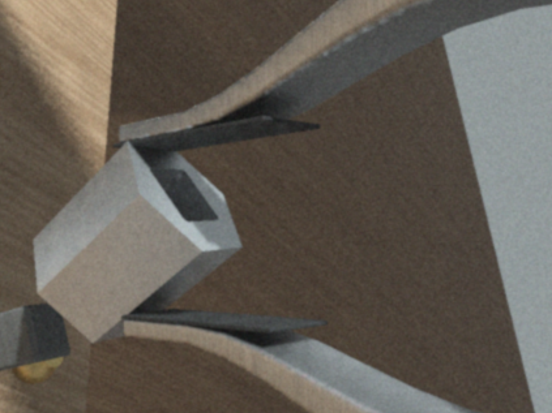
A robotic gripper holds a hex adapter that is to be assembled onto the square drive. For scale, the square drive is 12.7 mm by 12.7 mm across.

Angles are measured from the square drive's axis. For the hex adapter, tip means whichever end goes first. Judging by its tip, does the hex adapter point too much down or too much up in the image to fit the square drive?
down

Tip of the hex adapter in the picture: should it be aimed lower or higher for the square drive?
higher

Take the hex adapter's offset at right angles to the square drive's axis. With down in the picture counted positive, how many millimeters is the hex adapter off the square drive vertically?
-7 mm

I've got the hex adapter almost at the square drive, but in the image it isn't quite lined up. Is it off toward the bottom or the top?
top

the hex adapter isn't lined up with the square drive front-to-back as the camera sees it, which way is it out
back, away from the camera

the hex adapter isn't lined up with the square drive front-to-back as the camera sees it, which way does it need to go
forward, toward the camera
